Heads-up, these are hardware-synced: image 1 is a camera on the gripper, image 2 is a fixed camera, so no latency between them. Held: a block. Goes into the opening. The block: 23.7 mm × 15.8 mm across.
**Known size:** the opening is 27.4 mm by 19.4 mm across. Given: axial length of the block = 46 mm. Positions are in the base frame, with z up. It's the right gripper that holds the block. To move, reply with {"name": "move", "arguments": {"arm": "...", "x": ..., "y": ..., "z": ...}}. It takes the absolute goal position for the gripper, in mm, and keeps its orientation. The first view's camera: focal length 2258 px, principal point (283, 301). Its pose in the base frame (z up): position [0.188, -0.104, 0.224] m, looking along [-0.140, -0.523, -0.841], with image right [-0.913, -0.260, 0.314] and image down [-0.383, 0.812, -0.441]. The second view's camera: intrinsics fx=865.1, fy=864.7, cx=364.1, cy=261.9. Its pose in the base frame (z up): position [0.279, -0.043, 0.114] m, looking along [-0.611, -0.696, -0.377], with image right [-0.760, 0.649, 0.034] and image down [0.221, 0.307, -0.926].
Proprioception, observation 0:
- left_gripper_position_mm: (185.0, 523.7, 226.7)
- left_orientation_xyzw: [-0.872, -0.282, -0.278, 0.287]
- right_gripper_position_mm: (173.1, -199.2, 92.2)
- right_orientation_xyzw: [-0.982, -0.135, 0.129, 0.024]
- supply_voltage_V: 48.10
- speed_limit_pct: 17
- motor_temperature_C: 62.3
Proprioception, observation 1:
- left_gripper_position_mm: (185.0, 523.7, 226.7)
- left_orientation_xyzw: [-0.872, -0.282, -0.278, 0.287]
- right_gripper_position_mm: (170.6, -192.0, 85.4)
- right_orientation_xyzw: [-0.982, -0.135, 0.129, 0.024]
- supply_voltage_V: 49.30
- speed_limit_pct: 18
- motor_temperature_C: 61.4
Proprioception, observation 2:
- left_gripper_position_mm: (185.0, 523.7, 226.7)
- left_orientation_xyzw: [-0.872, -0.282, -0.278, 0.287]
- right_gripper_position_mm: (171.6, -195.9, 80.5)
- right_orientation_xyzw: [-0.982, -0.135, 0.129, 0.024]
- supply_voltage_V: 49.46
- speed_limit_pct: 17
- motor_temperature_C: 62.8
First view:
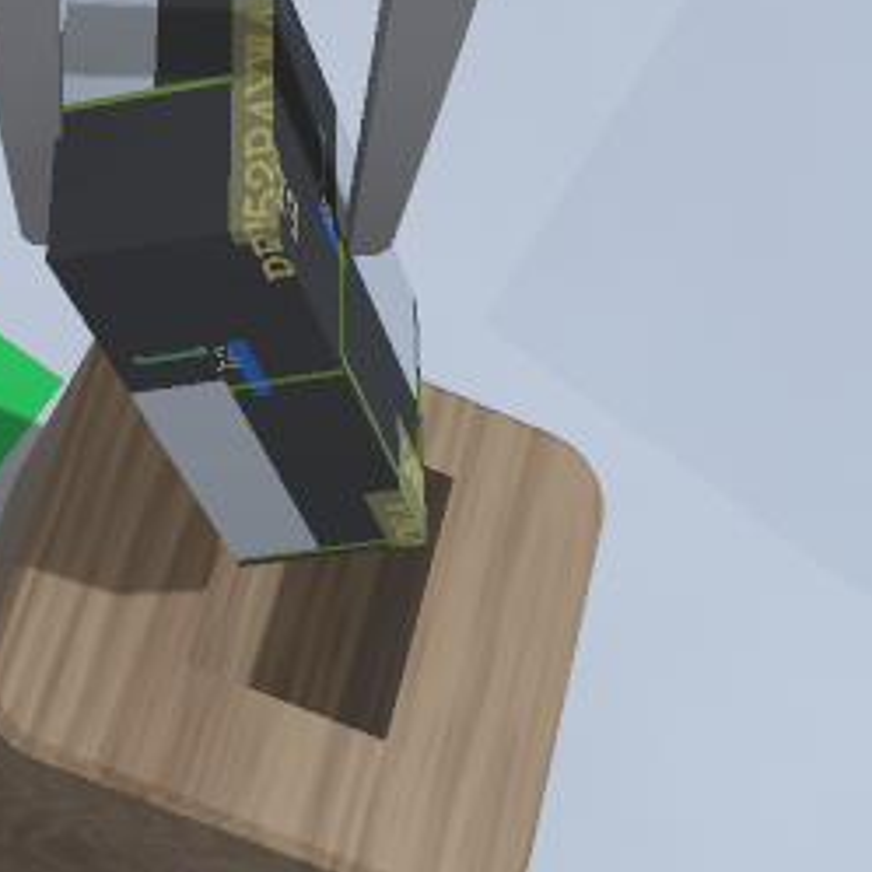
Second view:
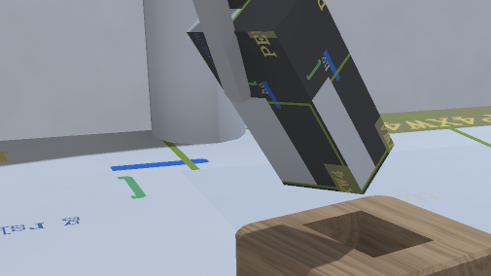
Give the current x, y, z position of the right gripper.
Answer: (171.6, -195.9, 80.5)
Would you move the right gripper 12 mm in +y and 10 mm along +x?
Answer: {"name": "move", "arguments": {"arm": "right", "x": 181.6, "y": -183.9, "z": 80.5}}
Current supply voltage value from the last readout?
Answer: 49.46 V
